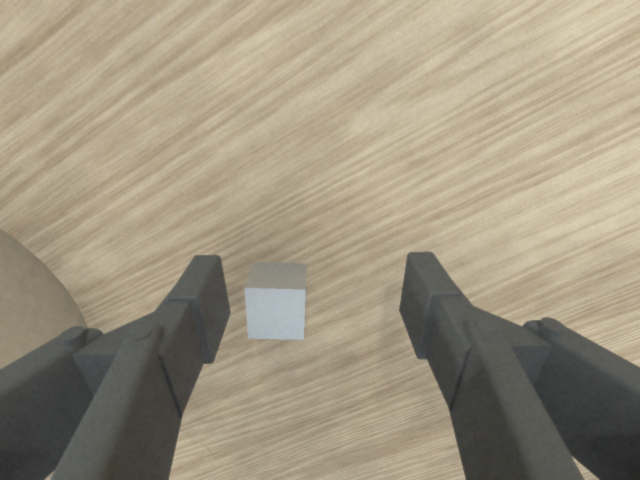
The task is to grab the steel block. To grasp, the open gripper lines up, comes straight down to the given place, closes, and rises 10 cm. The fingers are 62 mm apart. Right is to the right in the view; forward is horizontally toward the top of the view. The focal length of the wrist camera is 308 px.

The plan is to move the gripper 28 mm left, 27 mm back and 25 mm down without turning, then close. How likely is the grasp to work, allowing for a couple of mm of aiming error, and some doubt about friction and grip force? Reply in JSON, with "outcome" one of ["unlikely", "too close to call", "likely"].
{"outcome": "likely"}

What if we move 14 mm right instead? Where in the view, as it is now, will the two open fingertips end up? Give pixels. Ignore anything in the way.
[267, 285] and [442, 282]

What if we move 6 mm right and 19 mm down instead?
[252, 258] and [404, 256]

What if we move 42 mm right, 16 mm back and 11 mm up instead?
[346, 342] and [524, 338]
